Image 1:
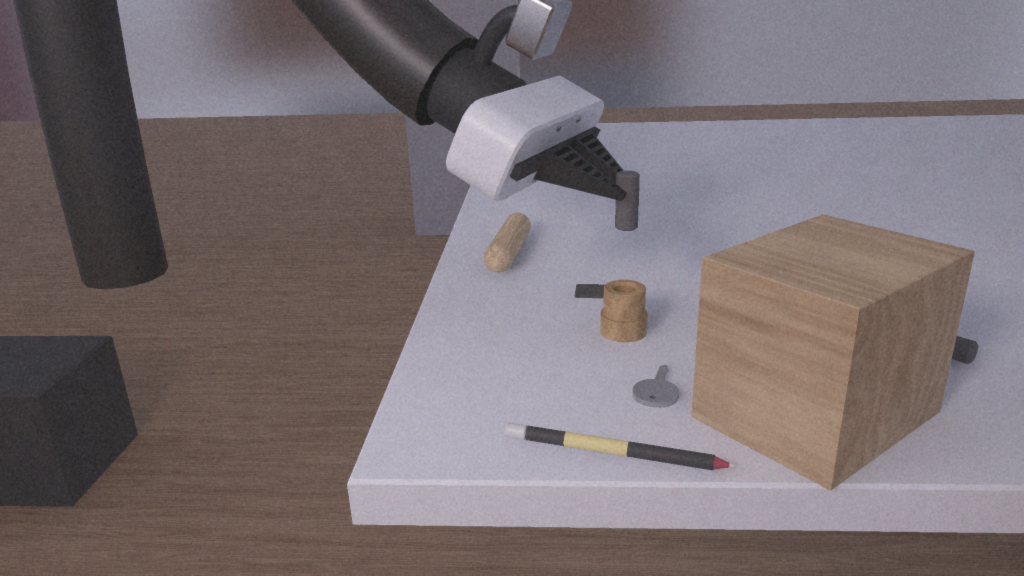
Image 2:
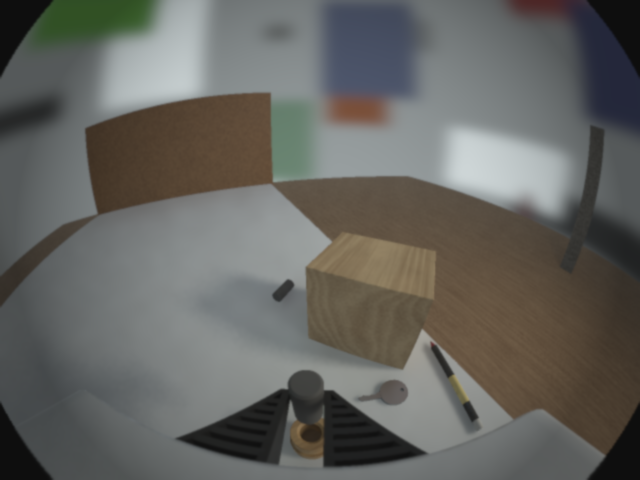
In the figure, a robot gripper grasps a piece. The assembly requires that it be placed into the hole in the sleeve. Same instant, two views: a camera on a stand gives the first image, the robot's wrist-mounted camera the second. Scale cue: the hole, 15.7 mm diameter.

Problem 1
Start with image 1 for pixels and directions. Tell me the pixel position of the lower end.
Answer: [626, 228]
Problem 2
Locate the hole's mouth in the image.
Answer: [624, 287]
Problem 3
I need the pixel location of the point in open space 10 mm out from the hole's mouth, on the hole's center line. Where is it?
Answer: [625, 273]
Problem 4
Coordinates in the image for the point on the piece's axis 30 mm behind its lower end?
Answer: [627, 184]
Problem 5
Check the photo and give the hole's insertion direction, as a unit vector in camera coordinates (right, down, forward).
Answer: [0.03, 0.92, 0.39]
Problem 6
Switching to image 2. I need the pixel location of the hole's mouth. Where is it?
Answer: [310, 432]
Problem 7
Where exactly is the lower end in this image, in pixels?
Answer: [308, 413]
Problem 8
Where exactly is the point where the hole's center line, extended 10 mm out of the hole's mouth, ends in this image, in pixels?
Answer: [310, 428]
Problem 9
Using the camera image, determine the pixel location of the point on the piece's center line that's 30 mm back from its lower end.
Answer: [306, 390]
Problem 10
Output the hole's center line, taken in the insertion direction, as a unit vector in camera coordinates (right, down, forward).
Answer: [0.00, 0.90, 0.43]
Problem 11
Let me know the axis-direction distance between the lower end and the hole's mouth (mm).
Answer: 43 mm
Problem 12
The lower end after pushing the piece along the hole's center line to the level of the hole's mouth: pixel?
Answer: [310, 432]
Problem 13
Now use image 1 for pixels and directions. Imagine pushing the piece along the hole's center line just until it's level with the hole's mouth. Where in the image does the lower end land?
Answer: [624, 287]
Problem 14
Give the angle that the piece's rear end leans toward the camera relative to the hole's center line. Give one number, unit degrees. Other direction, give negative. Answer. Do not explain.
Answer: 0
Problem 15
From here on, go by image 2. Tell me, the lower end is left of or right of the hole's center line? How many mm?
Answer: 0 mm
